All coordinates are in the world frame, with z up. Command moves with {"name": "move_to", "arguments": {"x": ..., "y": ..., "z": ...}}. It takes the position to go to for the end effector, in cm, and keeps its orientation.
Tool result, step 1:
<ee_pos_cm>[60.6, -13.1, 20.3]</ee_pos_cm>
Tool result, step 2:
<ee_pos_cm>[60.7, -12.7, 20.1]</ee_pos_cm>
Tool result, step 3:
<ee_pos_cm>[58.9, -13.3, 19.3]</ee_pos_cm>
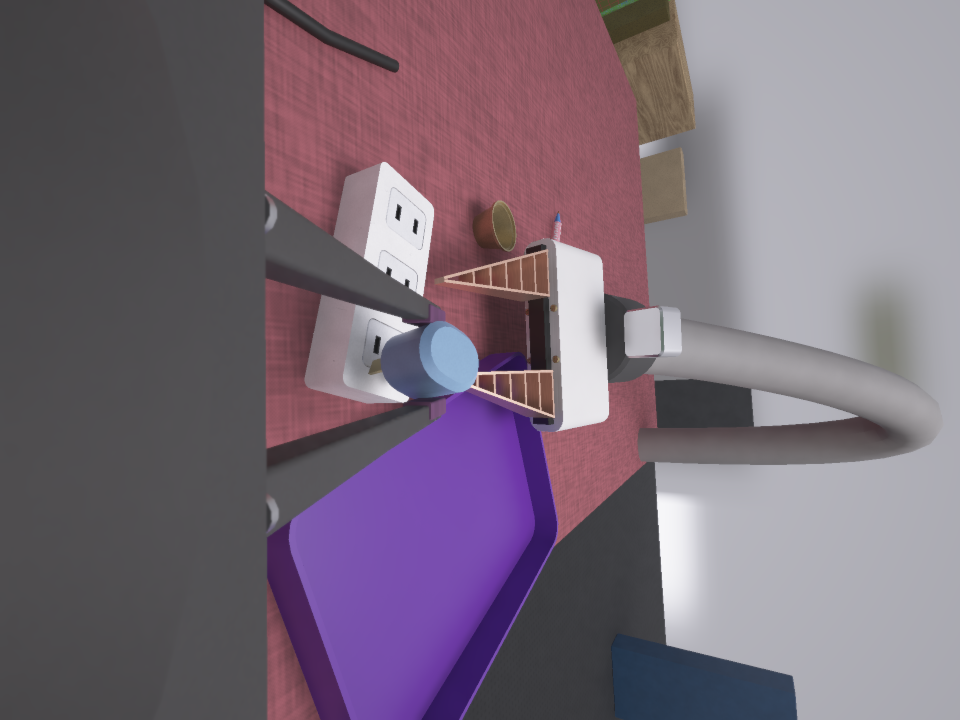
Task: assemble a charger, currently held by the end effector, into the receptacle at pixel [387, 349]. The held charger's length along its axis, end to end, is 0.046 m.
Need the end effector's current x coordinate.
58.9
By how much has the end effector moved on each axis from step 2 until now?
[-1.8, -0.6, -0.8]
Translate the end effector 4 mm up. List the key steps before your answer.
Now at [58.9, -13.3, 19.3]
Move by [0.0, 0.0, 0.4]
x: 58.9 + 0.0 = 58.9
y: -13.3 + 0.0 = -13.3
z: 19.3 + 0.4 = 19.7
So: {"name": "move_to", "arguments": {"x": 58.9, "y": -13.3, "z": 19.7}}
